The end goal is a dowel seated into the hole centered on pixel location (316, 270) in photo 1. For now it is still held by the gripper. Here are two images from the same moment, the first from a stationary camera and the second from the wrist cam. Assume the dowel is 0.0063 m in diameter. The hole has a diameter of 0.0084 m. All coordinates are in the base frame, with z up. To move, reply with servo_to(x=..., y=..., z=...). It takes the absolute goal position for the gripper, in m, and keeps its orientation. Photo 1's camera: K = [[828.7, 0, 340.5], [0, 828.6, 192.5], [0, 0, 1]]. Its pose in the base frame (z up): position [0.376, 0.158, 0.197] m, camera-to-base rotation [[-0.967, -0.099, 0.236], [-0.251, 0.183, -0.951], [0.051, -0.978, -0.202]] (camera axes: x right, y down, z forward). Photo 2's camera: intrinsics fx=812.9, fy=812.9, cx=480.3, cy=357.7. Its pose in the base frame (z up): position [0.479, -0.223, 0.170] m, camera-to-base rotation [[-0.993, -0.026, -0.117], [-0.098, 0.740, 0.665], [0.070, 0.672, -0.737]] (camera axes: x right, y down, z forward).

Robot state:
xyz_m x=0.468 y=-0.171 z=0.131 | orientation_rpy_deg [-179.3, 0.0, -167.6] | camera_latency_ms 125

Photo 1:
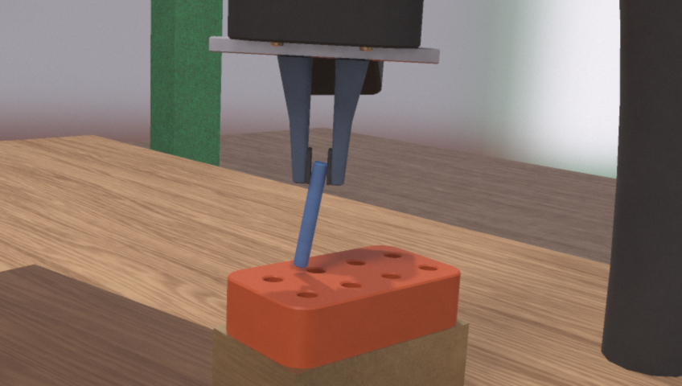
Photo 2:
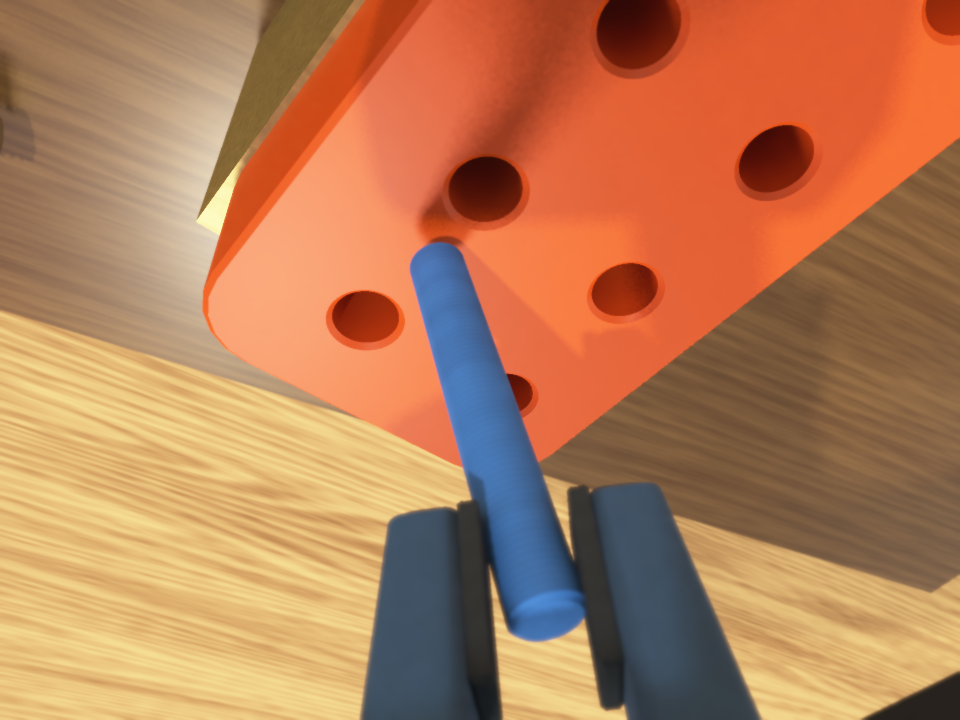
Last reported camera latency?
125 ms
